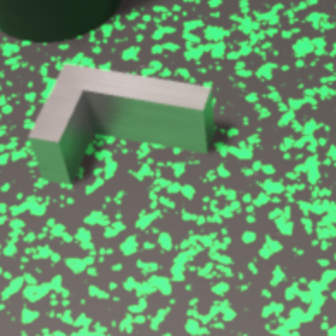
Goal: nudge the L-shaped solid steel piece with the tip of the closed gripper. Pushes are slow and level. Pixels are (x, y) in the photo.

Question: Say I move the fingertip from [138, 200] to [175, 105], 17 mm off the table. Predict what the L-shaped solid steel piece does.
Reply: It slides, and turns counterclockwise by about 30° (seen from above).
